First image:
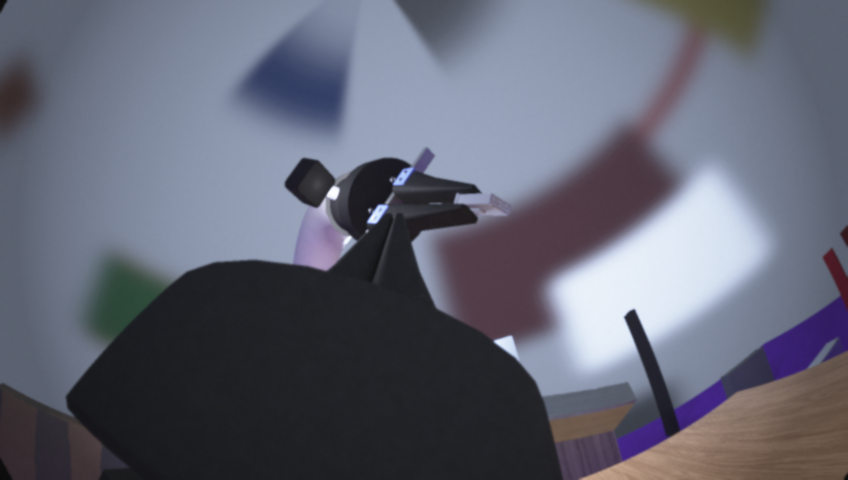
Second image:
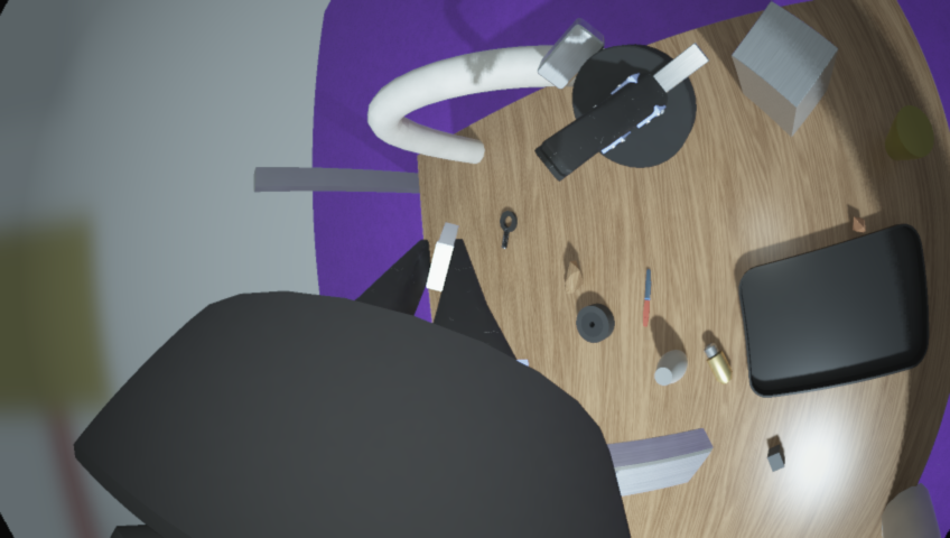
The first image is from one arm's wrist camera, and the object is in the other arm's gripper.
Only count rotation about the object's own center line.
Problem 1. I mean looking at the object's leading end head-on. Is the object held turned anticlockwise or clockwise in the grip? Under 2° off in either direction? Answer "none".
Anticlockwise
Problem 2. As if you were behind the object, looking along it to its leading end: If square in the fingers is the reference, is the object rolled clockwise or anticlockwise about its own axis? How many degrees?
Clockwise, 17°
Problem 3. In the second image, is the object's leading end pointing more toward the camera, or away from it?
Away
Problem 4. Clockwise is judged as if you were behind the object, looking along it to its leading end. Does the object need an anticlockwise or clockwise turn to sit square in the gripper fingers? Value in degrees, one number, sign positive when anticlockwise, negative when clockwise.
17
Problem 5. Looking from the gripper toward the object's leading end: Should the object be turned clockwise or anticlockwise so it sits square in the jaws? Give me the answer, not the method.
Anticlockwise
